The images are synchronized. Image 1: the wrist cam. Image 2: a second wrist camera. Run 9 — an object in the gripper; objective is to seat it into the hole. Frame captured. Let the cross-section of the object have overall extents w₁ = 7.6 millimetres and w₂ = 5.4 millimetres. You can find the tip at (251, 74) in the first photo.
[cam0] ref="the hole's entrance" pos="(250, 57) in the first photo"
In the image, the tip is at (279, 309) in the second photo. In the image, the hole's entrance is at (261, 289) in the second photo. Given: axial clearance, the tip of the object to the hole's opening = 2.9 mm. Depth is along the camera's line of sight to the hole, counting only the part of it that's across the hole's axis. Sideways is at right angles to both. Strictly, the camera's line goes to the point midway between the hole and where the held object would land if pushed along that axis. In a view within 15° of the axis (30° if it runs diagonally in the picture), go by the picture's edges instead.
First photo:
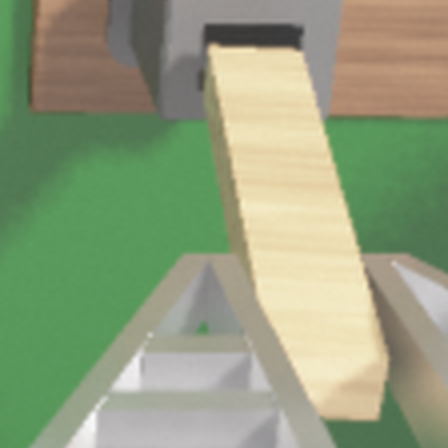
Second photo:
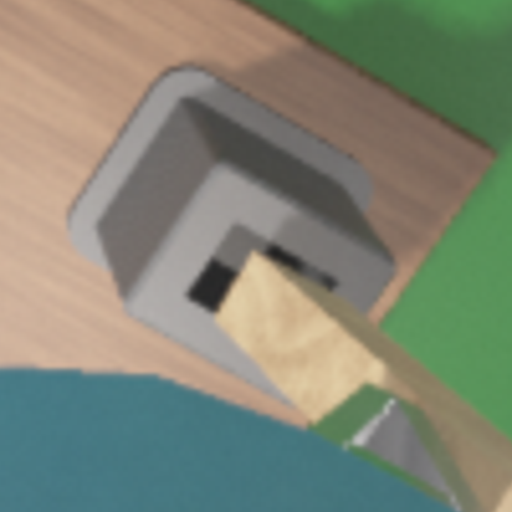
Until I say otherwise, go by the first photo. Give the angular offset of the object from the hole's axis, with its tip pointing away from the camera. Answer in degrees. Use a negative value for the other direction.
-4

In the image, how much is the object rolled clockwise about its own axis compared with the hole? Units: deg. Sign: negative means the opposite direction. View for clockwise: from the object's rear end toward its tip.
-1

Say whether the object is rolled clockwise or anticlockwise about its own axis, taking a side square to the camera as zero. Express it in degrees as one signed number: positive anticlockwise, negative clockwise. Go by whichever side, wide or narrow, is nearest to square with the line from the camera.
-17

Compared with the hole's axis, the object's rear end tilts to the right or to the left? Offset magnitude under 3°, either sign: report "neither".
Left

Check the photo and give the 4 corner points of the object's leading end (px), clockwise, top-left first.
(209, 46), (301, 50), (293, 103), (203, 98)

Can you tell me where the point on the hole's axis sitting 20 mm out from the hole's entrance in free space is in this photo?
(316, 177)

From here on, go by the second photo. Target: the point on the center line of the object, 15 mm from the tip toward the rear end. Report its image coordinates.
(373, 397)

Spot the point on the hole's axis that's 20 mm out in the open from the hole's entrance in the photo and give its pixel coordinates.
(334, 427)

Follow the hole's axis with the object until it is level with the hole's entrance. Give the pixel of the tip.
(270, 291)

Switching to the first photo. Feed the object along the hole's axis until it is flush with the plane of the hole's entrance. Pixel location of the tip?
(243, 59)
